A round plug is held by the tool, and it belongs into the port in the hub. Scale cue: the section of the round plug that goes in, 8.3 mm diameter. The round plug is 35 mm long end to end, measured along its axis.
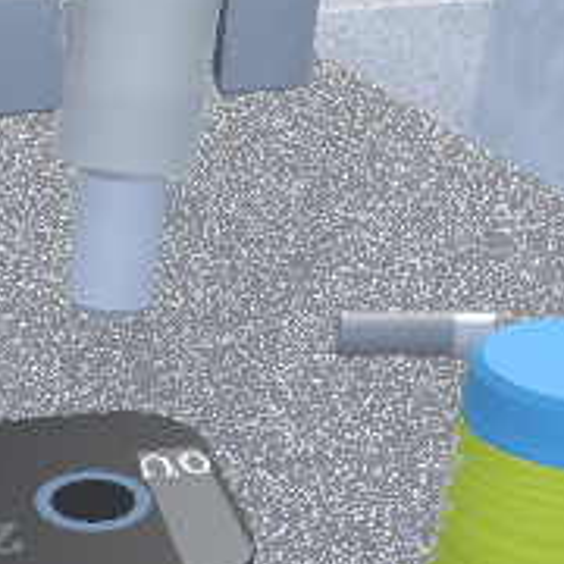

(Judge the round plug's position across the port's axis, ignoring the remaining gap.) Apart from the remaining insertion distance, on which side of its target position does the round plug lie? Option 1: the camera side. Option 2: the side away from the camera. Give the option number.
2

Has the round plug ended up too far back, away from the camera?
Yes

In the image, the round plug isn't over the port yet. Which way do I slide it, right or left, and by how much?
Left, 1.0 mm

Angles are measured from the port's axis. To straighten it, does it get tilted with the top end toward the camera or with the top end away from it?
Top toward

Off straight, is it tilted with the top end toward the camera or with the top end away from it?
Top away

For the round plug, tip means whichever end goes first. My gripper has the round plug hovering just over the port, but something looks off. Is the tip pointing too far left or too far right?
Too far left.
